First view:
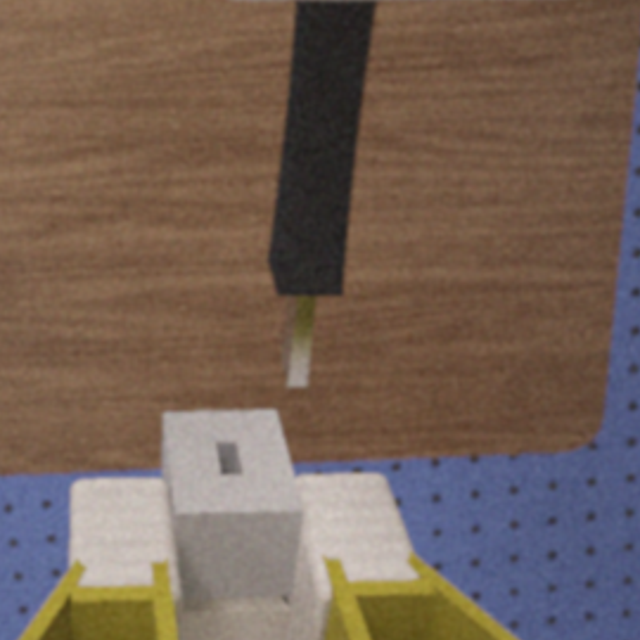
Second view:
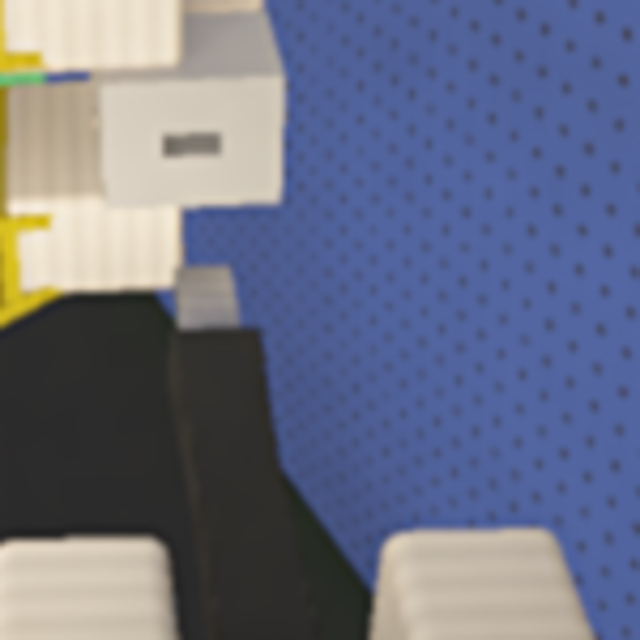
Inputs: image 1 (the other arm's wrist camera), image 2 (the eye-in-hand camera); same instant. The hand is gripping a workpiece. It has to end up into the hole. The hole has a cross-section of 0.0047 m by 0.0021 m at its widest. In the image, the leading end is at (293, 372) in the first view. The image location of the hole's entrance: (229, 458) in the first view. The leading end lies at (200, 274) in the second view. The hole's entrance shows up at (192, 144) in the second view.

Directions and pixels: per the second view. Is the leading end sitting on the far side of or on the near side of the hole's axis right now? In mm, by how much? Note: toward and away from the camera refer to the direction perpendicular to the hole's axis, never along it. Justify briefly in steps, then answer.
The second view: leading end at (200, 274), hole at (192, 144)
The first view: leading end at (293, 372), hole at (229, 458)
Let g be the gap along the axis, d the offset away from the second view's camera, and s the offset to the right in the second view
s ≈ -1.0 mm
In the second view it looks 9.6 mm out along the axis: 0.52 g + 0.85 d + 0.01 s = 9.6
In the first view it looks 8.0 mm out along the axis: 0.75 g + 0.21 d + 0.63 s = 8.0
Solving: g = 10.1 mm, d = 5.1 mm
So: Far side, 5.1 mm
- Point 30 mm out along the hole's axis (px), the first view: (250, 170)
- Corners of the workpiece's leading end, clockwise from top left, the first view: (280, 359), (298, 359), (306, 387), (287, 387)
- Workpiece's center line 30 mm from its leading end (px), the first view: (329, 45)
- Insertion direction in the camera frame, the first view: [0.01, 0.86, 0.51]
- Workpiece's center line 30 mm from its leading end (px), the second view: (249, 564)
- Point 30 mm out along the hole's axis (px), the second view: (236, 389)
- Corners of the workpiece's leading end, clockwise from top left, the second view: (172, 266), (229, 265), (228, 282), (172, 283)
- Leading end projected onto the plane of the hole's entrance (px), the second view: (188, 200)
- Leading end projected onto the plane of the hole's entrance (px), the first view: (283, 459)
